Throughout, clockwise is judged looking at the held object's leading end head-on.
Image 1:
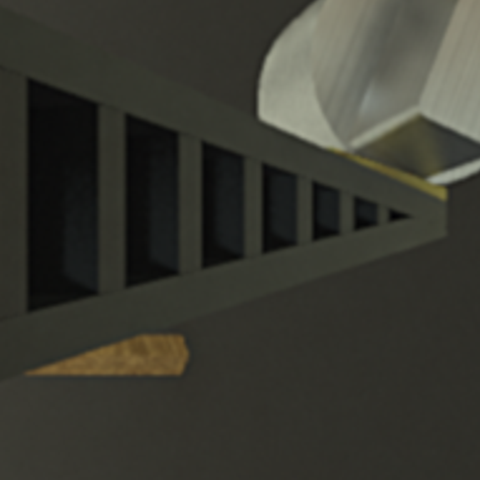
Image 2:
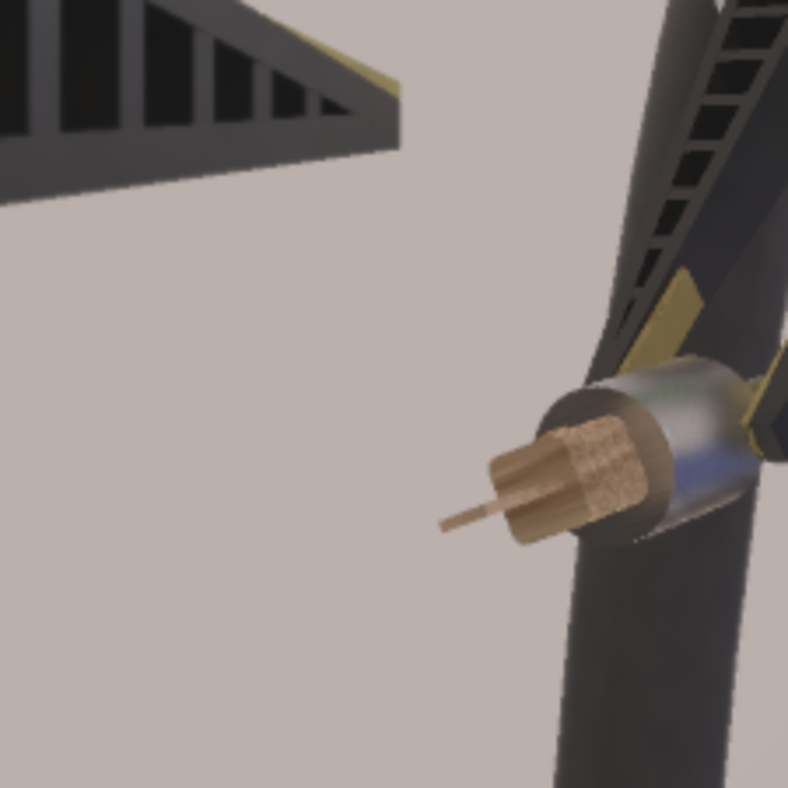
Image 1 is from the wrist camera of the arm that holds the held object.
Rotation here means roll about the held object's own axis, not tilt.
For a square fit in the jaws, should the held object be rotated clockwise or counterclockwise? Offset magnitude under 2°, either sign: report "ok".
clockwise
